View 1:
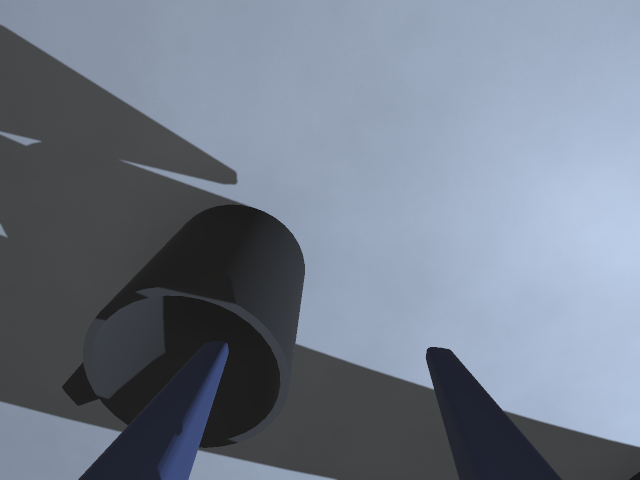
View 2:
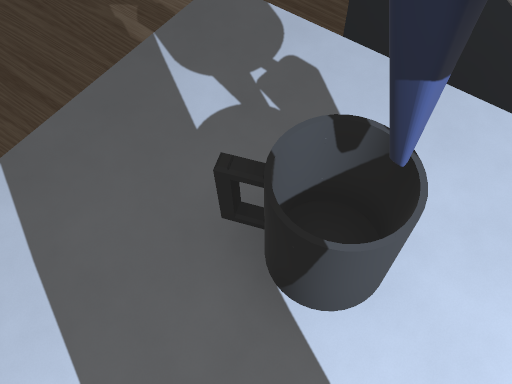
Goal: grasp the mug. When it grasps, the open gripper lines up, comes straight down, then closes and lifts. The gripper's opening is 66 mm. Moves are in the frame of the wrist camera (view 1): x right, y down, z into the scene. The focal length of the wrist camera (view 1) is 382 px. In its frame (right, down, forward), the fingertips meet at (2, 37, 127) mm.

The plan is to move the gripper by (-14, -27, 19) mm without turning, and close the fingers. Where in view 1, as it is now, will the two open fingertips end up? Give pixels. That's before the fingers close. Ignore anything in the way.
(204, 265) and (376, 269)

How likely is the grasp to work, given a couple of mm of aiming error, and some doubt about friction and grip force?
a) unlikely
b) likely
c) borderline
a

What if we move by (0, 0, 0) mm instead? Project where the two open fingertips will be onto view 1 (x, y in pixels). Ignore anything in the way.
(228, 347) and (426, 352)

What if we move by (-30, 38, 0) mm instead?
(139, 462) and (336, 469)
